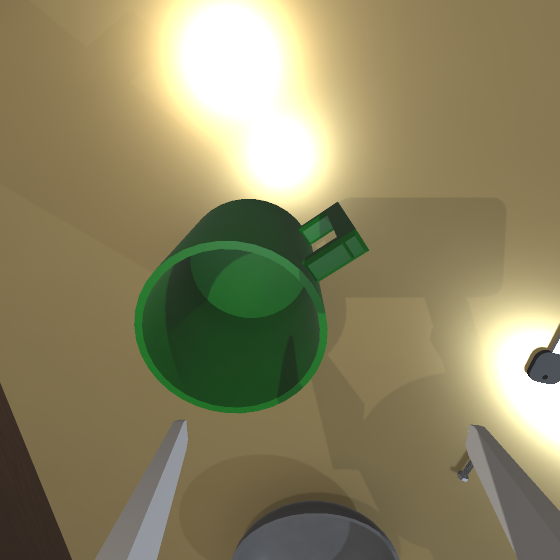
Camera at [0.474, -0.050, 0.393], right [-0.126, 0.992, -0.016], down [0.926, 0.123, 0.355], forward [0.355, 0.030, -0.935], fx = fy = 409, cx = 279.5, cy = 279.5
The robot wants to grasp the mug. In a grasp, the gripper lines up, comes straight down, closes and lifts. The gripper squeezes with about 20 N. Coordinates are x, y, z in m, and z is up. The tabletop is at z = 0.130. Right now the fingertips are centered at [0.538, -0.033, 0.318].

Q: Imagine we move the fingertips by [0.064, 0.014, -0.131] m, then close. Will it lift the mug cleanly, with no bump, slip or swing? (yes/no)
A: no

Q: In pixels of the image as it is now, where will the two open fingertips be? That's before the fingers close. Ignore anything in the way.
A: [257, 362] and [366, 364]

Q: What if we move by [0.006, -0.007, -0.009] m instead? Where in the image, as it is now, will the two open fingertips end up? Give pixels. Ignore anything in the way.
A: [166, 420] and [420, 425]

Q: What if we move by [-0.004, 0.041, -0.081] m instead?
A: [330, 295] and [486, 297]

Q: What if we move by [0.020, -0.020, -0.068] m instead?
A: [174, 345] and [334, 347]

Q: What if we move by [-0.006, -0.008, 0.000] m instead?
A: [150, 404] and [438, 409]
